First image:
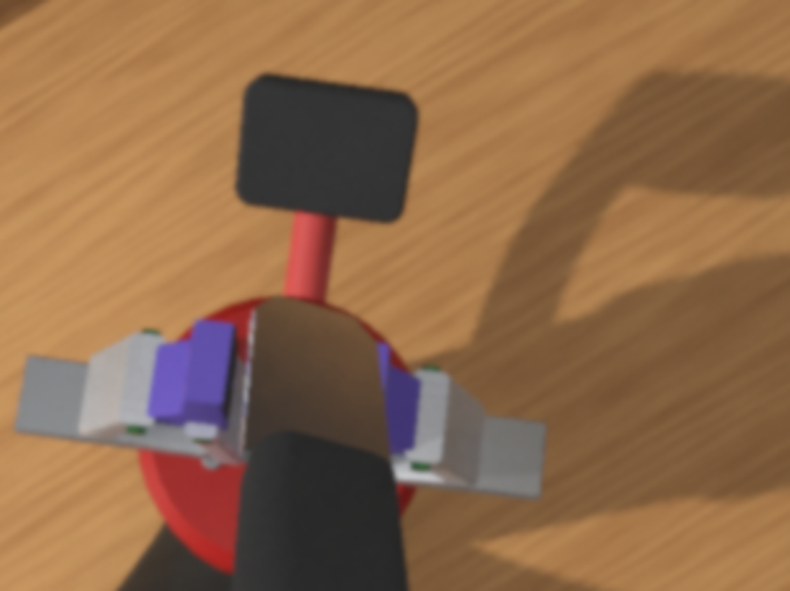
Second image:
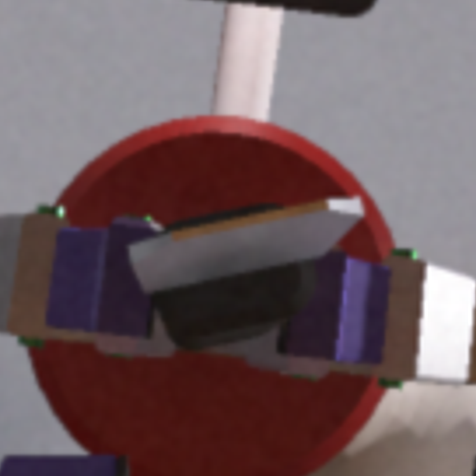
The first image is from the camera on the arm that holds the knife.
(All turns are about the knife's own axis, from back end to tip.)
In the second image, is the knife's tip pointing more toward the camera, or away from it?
toward
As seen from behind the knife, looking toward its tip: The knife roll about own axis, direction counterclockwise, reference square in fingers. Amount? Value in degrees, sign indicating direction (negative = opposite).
-18.7
